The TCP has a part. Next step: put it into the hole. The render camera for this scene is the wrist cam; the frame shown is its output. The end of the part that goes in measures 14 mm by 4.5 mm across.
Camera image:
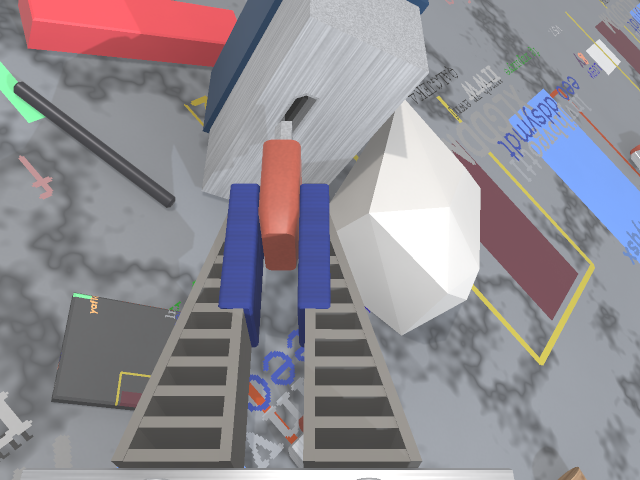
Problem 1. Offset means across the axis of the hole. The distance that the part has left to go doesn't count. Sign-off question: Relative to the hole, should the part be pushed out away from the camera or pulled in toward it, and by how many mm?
In toward the camera, 1 mm
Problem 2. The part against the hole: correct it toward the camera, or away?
toward the camera
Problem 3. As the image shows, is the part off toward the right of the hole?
No
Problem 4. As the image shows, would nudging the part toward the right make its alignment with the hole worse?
No
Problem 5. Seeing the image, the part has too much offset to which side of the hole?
The left
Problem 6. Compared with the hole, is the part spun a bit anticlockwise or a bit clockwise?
anticlockwise
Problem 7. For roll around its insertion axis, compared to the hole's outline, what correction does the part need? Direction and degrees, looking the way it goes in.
Clockwise 29°
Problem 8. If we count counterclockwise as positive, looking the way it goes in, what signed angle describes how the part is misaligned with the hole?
29°
